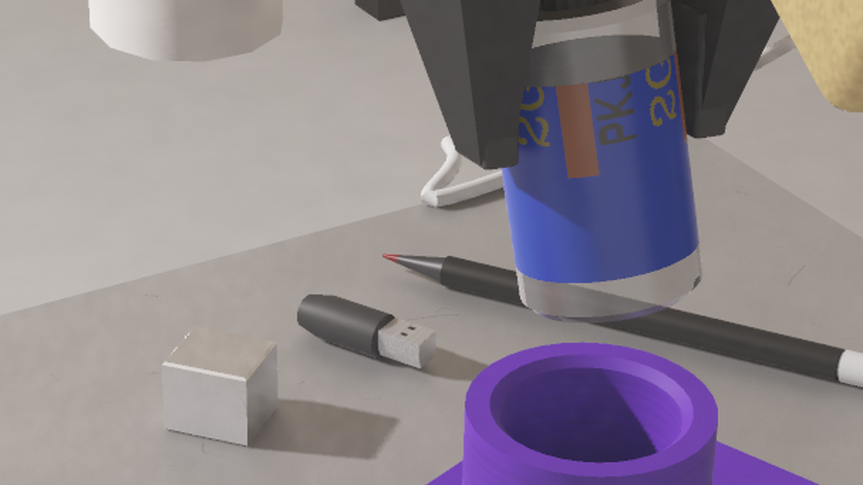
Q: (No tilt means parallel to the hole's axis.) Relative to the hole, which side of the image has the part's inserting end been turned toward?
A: Right

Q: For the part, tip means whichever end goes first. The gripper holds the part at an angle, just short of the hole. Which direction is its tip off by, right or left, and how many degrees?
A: Right, 11 degrees

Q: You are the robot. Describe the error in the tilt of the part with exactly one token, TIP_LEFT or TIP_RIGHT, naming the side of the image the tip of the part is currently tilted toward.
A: TIP_RIGHT

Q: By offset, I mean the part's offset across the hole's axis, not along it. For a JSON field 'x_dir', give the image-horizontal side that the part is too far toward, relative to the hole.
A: right

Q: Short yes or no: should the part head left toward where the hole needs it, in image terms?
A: Yes

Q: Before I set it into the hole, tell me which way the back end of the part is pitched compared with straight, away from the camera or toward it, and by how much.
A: Away from the camera by 10°

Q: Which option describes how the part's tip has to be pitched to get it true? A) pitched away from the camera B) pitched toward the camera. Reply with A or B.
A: A

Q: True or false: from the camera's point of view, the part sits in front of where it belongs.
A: False

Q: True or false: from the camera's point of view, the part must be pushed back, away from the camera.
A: False
